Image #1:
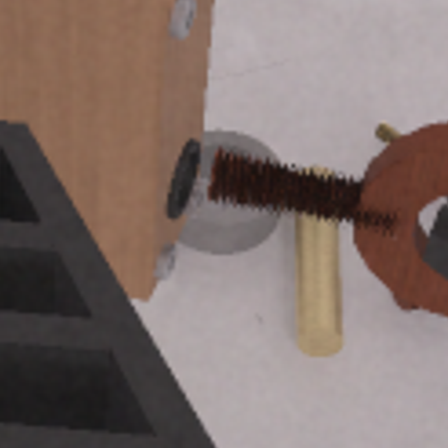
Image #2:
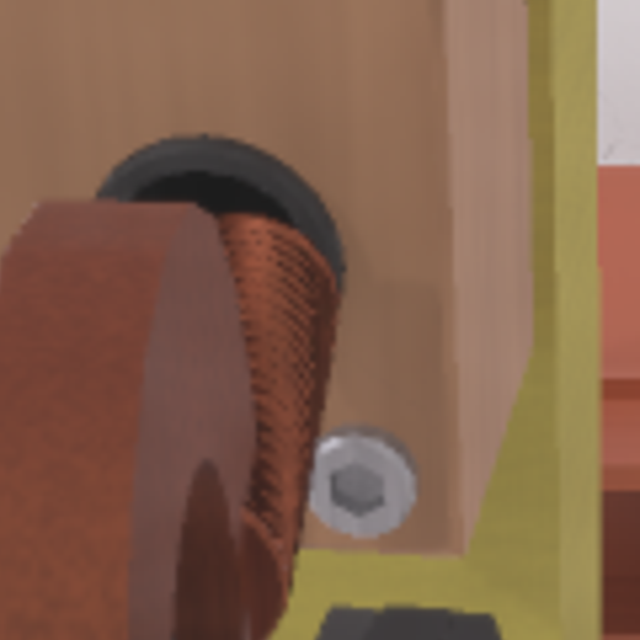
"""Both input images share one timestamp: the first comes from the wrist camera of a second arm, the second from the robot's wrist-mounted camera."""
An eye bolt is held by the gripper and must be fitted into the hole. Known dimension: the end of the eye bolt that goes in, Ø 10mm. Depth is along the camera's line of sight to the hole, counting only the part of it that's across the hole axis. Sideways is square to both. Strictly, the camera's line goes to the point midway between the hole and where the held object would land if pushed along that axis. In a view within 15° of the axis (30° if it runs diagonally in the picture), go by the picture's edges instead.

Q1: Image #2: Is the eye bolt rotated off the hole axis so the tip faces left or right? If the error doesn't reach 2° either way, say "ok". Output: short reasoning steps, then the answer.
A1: Tip at (248, 296)
30 mm back along its center line: (184, 564)
If it were straight, that would be at (107, 564)
The difference has a component of 67.1 px right
At about 22.77 px/mm, that's 67.1 / 22.77 = 2.9 mm
Its rear end leans asin(2.9 / 30) = 6° that way, so its tip points left
Answer: Left

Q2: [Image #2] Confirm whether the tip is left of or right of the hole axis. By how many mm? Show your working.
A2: Tip at (248, 296), hole at (210, 268)
Gap along the axis ≈ 3.4 mm
Pushed straight in, it lands at (261, 270)
Its miss has a component of 46.3 px right
Scale that way ≈ 19.05 px/mm
Offset = 46.3 / 19.05 = 2.4 mm
Answer: 2.4 mm right
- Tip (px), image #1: (212, 174)
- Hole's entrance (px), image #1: (188, 180)
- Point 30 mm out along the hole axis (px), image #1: (360, 230)
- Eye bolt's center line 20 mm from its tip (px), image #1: (329, 197)
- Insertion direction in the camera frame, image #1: [-0.94, -0.28, 0.21]
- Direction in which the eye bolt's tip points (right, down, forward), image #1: [-0.97, -0.19, 0.14]
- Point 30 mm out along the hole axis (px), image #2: (65, 526)
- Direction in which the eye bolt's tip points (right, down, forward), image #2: [-0.10, -0.54, 0.83]
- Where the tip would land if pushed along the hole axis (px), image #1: (193, 169)
